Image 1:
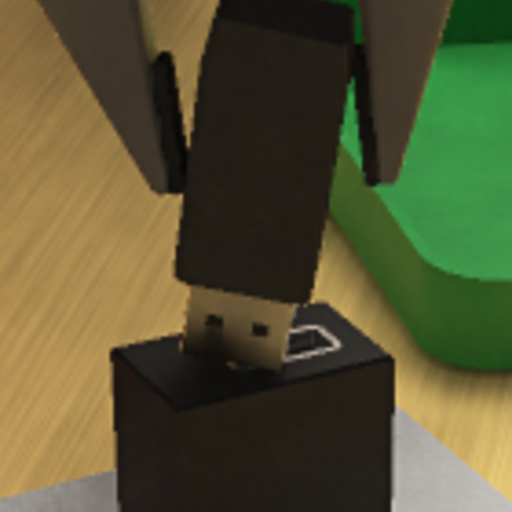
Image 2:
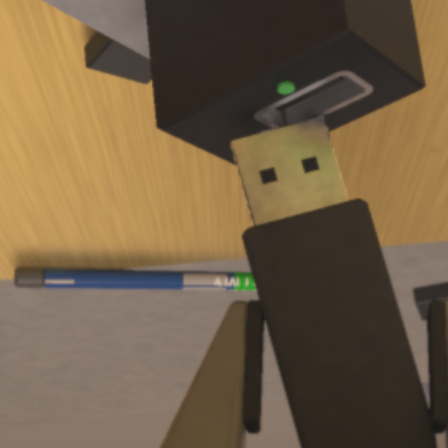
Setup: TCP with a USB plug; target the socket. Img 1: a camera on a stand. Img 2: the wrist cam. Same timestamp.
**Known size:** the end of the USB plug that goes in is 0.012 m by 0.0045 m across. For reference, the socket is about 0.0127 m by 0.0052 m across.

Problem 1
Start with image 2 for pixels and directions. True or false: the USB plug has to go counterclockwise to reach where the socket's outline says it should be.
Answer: True.

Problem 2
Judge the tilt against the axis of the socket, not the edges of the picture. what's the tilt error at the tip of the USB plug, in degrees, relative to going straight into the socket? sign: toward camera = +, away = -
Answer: +8°

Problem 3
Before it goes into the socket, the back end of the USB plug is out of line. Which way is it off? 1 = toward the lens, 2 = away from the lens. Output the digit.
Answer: 2

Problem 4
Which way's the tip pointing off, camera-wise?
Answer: Toward the camera.

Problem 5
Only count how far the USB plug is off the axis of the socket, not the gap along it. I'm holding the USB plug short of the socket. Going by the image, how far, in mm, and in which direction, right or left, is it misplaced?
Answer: 4.8 mm, left

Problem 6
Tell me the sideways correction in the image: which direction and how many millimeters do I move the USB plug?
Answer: Right, 4.8 mm

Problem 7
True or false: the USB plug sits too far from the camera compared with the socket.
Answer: True

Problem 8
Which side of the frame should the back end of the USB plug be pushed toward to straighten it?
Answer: Left

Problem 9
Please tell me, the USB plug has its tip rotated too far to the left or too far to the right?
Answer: Too far to the left.

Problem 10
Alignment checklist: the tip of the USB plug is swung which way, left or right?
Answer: left
